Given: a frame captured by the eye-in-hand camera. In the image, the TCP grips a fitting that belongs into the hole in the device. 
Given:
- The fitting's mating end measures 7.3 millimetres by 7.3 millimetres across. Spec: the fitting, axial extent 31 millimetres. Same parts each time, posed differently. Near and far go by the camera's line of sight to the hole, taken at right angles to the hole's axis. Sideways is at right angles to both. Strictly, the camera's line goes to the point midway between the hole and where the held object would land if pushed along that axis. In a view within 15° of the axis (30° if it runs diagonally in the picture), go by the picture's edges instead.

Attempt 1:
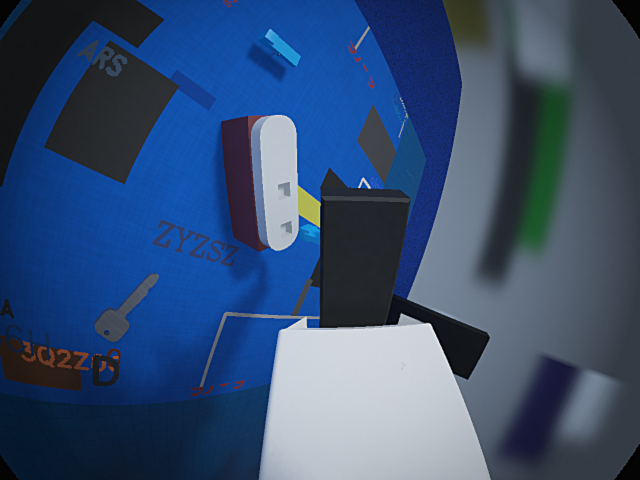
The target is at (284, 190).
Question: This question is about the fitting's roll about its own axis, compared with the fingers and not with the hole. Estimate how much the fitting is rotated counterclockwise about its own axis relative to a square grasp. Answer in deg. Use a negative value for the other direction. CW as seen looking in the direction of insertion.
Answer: 1.0
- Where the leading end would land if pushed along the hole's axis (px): (303, 231)
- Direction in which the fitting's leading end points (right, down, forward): [-0.76, -0.30, 0.58]

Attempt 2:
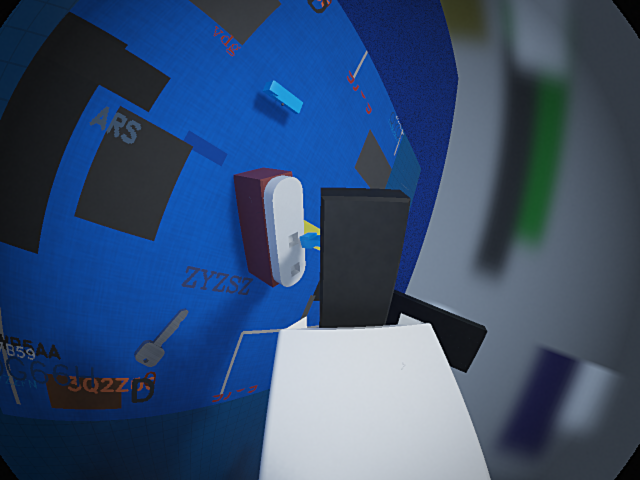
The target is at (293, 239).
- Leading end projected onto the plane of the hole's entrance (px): (297, 237)
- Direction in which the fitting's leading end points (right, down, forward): [-0.73, -0.02, 0.69]

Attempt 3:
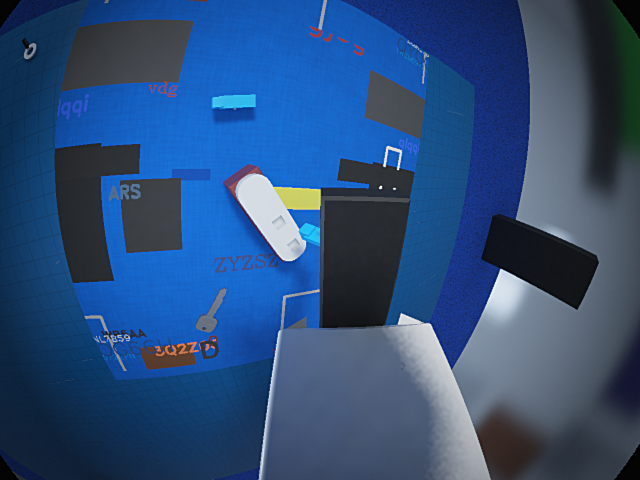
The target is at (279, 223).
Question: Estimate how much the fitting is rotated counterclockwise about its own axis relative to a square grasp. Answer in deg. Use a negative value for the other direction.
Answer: 25.7
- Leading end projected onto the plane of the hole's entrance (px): (285, 218)
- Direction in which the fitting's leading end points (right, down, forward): [-0.76, -0.30, 0.58]

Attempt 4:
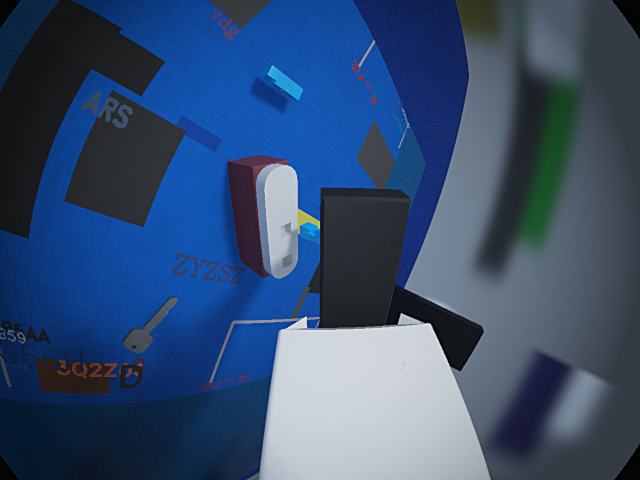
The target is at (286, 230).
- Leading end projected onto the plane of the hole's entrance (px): (296, 225)
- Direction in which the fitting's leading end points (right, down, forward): [-0.75, -0.36, 0.56]

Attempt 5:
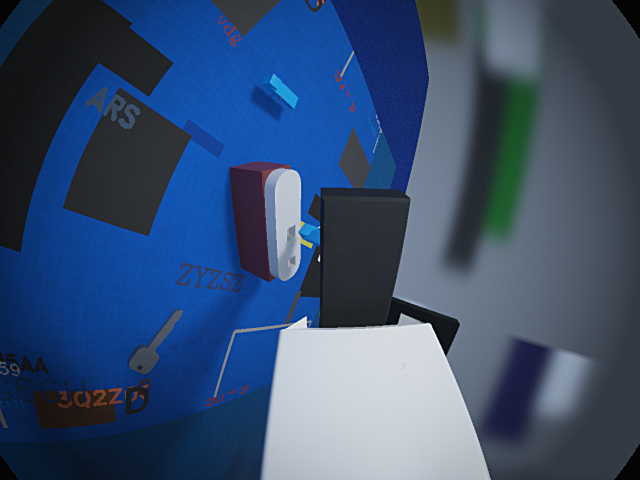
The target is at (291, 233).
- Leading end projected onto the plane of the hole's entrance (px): (293, 228)
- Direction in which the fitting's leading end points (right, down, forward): [-0.76, -0.30, 0.58]

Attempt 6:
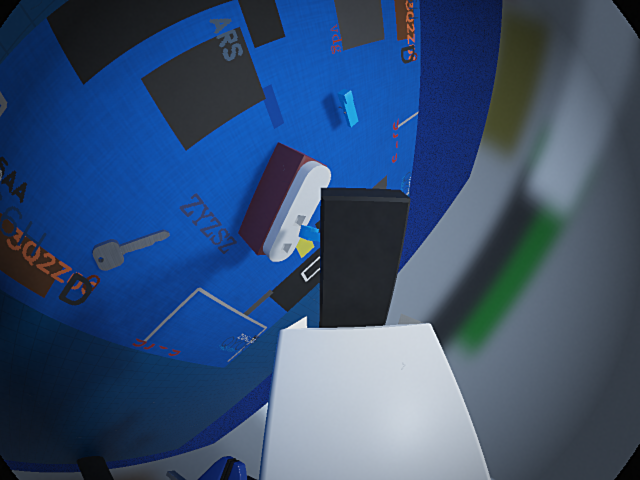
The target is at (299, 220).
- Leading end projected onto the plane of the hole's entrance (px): (290, 220)
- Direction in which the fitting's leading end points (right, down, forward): [-0.76, -0.30, 0.58]

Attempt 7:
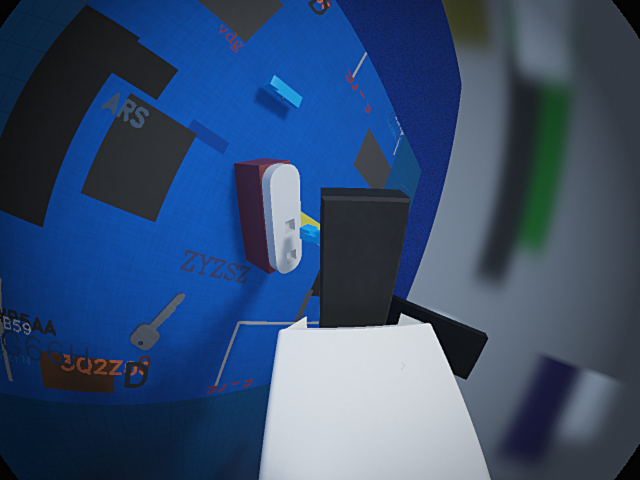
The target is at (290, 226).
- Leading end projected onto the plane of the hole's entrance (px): (290, 226)
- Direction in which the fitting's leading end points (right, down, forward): [-0.76, -0.30, 0.58]
